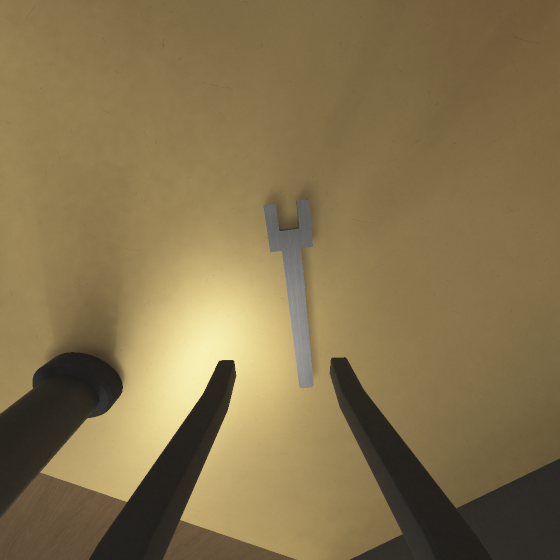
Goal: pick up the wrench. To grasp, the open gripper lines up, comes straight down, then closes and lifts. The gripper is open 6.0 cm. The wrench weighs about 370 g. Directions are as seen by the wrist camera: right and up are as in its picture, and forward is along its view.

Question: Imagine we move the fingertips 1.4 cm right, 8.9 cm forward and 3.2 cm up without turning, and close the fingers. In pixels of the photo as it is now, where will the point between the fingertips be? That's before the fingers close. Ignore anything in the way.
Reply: (294, 301)

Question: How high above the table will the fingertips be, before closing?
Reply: 0.3 cm

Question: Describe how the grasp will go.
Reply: It's held firmly, and lifts cleanly.

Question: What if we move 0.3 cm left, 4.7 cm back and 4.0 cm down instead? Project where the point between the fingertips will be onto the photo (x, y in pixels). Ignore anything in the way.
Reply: (278, 517)

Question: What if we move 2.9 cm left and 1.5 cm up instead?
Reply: (236, 344)

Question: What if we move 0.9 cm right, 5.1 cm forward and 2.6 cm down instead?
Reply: (291, 372)

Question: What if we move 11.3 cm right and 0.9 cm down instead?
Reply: (461, 381)

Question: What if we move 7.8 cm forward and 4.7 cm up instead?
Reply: (281, 288)

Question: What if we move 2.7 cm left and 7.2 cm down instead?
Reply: (240, 481)

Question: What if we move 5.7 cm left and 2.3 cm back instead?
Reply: (174, 386)

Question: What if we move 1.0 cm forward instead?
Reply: (282, 361)
